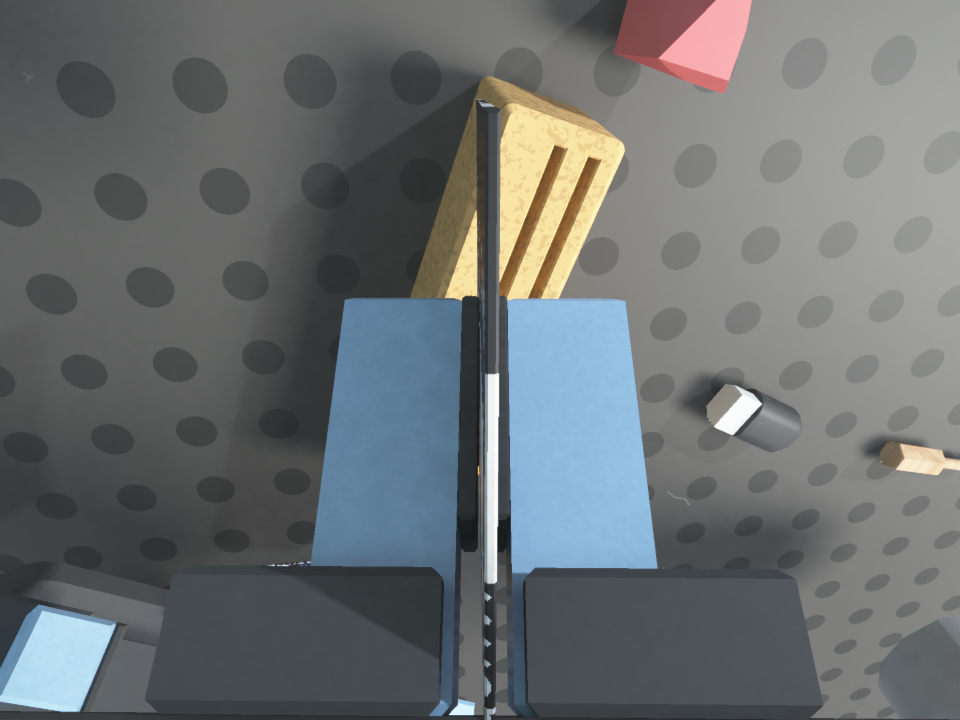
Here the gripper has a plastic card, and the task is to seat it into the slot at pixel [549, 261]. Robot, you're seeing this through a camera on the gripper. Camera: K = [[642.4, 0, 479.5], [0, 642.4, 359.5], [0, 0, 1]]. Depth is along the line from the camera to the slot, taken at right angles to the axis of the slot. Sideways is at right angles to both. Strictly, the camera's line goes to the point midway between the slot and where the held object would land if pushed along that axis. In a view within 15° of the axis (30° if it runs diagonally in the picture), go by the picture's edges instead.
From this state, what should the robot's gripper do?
Tilt the plastic card's back end 2.1 degrees to the right and 12.6 degrees further from the camera, pivoting on its tip. Turn it 19.0 degrees clockwise, as seen from its back end. Move the plastic card 13 mm to the right and 29 mm further from the camera. Then guide it straight in.
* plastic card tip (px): (479, 248)
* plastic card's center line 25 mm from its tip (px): (480, 283)
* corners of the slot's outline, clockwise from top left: (588, 157), (599, 160), (516, 349), (507, 347)
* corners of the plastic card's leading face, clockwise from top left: (476, 107), (481, 107), (481, 369), (477, 369)
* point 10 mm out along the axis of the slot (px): (558, 277)
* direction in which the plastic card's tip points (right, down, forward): [-0.01, -0.38, 0.92]
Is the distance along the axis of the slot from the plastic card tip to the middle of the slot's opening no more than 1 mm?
no
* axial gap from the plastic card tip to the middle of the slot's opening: 37 mm
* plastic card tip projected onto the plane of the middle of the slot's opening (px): (458, 188)
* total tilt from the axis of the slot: 12.8 degrees
